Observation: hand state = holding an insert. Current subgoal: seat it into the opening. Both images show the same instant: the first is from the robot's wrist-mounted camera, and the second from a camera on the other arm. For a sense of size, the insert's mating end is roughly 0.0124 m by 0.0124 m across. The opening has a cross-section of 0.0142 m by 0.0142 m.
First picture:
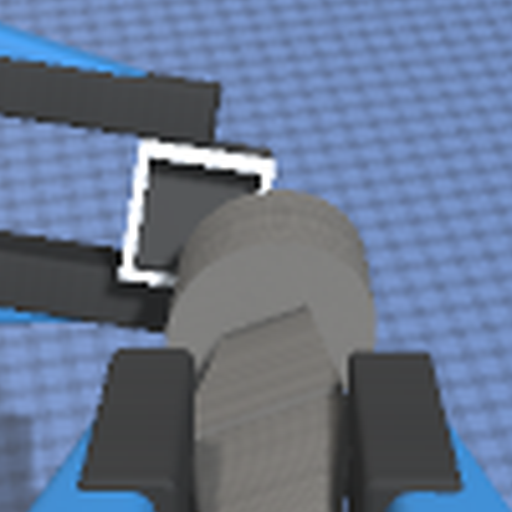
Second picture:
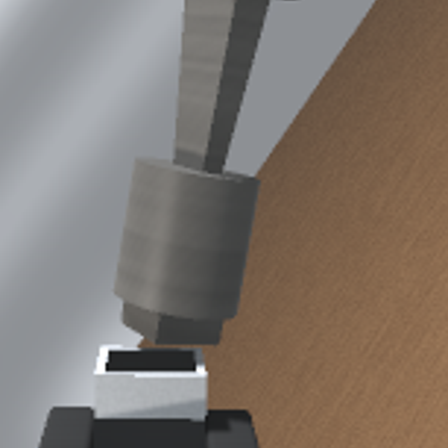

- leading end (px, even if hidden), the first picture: [272, 259]
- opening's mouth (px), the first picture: [197, 221]
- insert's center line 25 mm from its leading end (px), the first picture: [271, 325]
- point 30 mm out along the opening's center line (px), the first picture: [192, 257]
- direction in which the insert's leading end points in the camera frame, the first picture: [-0.01, -0.16, 0.99]
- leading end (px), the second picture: [169, 334]
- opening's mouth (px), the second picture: [151, 360]
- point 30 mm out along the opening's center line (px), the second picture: [154, 171]
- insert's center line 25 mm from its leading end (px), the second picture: [193, 188]
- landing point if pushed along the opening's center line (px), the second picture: [168, 345]
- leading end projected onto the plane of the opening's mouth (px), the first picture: [271, 256]
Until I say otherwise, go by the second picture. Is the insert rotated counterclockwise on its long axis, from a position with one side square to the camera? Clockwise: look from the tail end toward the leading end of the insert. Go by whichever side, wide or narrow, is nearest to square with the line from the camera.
yes
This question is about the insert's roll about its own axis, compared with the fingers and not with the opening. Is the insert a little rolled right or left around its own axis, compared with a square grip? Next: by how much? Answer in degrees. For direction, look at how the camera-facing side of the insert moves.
20° right
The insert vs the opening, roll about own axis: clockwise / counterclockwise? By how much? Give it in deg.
29° counterclockwise
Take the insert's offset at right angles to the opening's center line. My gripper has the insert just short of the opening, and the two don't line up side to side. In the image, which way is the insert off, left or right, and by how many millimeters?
Right, 2.9 mm
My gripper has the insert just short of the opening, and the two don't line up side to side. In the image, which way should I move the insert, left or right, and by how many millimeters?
Left, 2.9 mm
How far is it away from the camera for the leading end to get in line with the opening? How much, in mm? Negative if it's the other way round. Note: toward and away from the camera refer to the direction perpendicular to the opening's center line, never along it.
-9.9
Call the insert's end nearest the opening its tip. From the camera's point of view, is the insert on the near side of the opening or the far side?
The far side.
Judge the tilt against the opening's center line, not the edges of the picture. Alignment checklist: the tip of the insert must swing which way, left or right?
right
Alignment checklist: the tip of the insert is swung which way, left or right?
left
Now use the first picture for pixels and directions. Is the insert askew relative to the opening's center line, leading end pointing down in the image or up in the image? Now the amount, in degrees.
8° up
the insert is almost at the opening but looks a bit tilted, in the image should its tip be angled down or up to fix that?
its tip should be angled down.
